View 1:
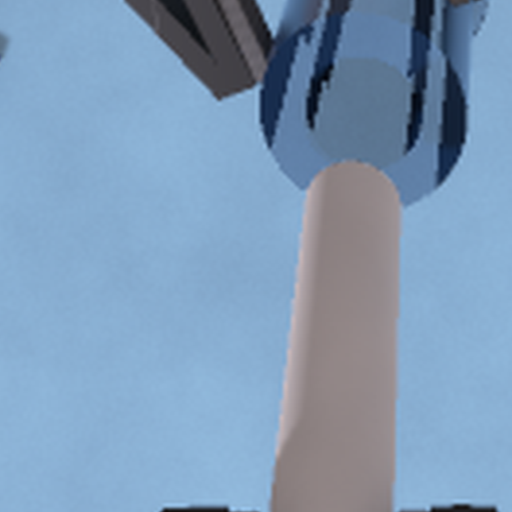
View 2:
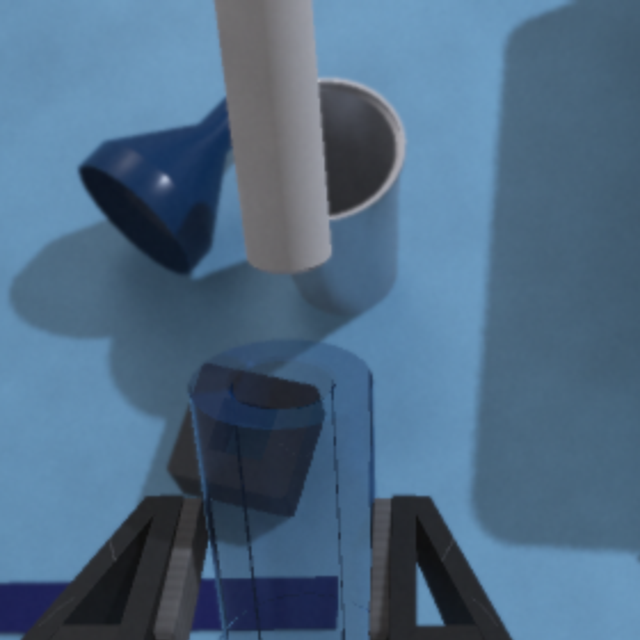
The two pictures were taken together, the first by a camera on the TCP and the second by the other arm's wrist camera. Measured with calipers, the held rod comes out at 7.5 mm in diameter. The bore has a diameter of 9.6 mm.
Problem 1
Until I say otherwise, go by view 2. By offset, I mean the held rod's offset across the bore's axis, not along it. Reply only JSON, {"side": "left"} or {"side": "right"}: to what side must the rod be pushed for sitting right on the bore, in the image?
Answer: {"side": "left"}
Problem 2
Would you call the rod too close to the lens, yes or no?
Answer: No
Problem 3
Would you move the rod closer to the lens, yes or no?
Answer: Yes
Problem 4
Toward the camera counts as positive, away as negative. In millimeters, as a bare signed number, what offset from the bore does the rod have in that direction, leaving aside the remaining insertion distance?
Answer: -2
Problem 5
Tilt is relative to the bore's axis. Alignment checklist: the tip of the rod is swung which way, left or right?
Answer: right
